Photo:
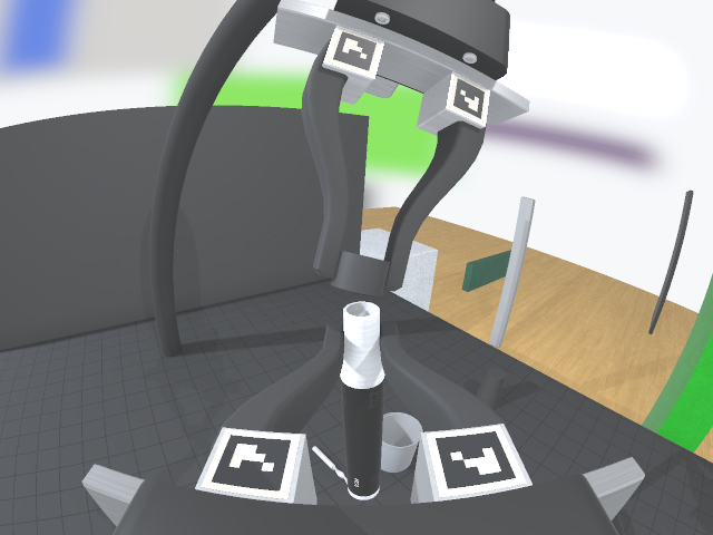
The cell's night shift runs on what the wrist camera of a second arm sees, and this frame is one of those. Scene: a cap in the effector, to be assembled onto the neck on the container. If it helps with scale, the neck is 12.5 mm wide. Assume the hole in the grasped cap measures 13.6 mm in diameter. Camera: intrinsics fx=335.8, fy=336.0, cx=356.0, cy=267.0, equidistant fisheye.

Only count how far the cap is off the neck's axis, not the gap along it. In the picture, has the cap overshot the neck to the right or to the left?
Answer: It has overshot to the left.

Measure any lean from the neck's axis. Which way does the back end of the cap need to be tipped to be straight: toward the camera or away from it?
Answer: The back end needs to be tipped toward the camera.

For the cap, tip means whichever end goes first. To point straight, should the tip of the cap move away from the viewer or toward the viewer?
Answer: away

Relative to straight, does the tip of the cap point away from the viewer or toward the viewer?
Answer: toward

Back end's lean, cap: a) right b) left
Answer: a

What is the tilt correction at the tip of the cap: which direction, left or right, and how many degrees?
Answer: Right, 14°

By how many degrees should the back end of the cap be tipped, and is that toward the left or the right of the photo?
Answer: 14°, toward the left.
